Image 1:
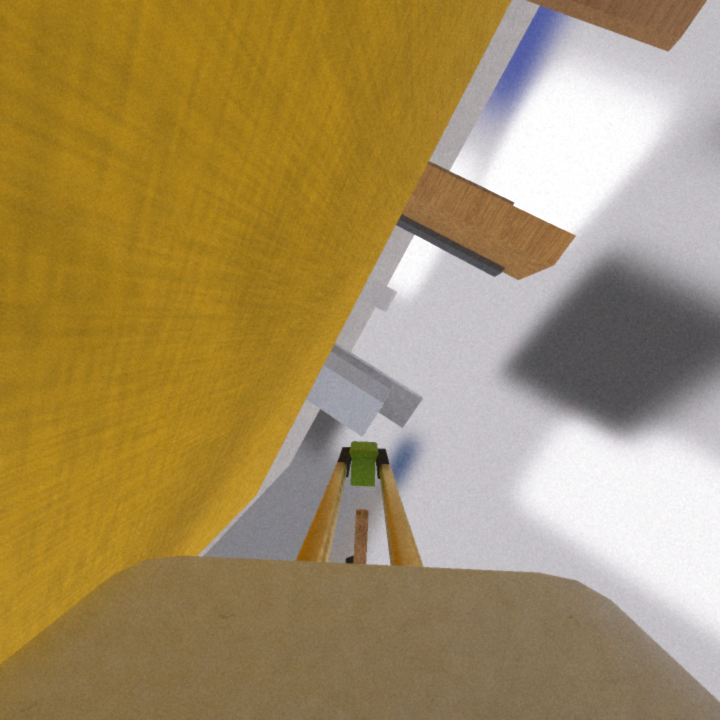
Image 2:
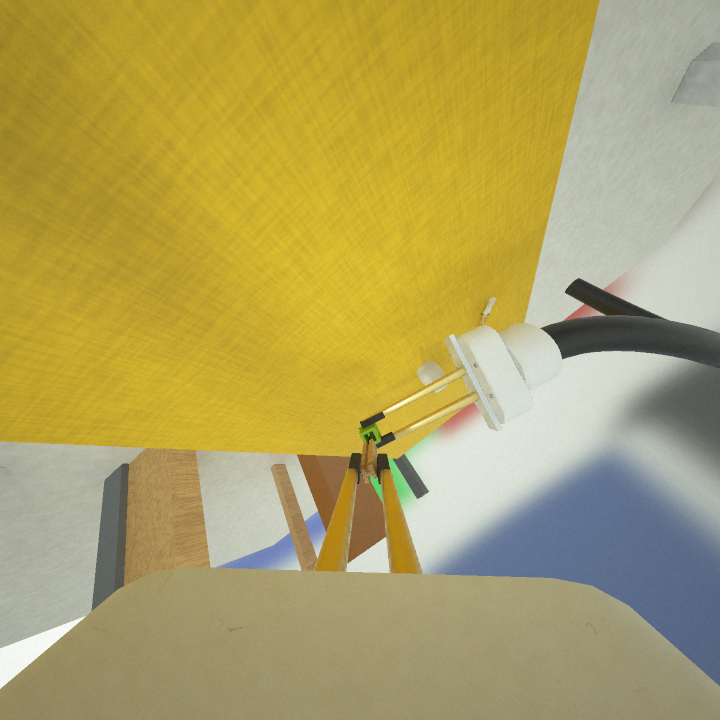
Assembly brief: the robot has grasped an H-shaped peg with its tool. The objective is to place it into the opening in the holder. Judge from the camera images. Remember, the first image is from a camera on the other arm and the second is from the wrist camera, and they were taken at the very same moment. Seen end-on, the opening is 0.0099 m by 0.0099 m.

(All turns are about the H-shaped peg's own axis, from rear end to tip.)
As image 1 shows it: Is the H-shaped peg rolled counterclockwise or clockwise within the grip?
Clockwise

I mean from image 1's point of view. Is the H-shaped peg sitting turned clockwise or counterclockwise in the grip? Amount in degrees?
27° clockwise

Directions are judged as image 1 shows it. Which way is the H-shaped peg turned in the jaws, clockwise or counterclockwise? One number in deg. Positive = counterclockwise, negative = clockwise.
-27

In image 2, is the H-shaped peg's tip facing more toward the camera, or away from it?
Away

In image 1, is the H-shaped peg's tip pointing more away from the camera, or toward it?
Toward
